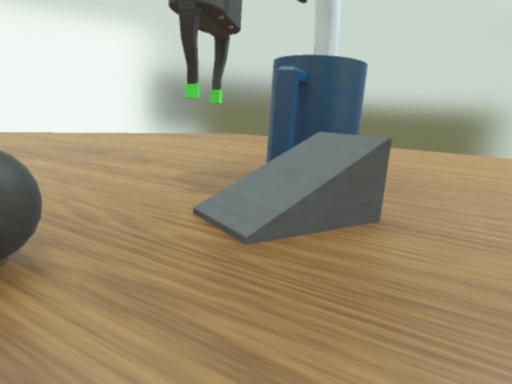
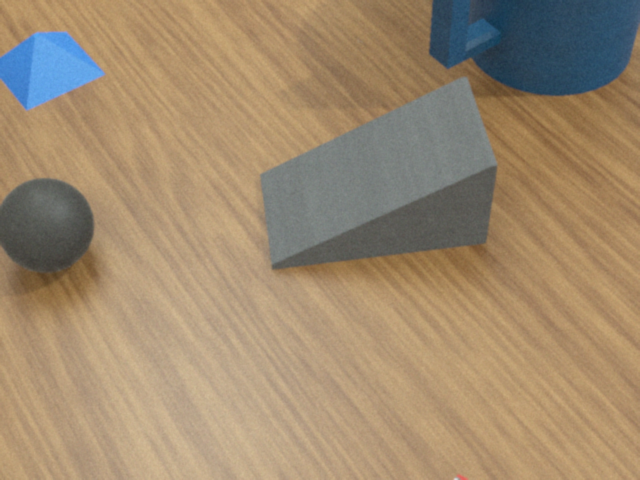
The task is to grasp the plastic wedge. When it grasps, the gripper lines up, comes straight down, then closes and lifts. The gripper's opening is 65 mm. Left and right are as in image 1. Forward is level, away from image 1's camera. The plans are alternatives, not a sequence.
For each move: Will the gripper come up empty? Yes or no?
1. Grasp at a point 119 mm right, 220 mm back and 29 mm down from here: Yes
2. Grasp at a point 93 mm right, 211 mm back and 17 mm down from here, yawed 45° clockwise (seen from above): Yes
